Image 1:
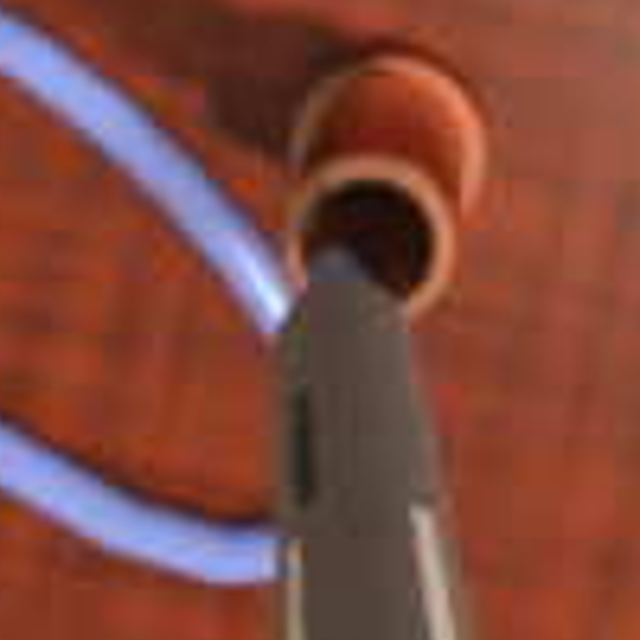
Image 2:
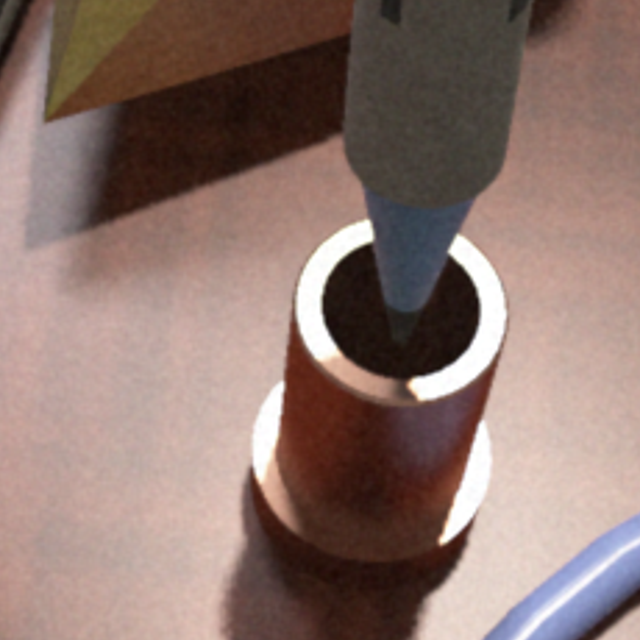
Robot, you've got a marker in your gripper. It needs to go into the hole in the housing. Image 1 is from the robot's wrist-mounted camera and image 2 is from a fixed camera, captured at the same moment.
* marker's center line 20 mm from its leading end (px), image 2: [419, 185]
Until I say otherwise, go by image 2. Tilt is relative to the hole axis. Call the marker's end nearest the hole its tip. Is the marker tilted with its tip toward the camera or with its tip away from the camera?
It's tilted 7° with its tip toward the camera.
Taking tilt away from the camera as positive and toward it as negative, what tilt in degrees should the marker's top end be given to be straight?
-7°
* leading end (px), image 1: [331, 243]
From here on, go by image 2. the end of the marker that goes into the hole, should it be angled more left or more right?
left
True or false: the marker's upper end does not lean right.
true
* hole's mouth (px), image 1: [367, 245]
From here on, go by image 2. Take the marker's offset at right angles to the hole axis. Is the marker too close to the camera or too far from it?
Too close
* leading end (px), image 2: [400, 337]
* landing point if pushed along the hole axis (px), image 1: [332, 238]
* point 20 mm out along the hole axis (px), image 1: [350, 329]
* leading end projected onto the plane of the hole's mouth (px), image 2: [398, 345]
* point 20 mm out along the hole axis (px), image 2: [426, 182]
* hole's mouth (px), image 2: [401, 307]
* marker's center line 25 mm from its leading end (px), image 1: [342, 349]
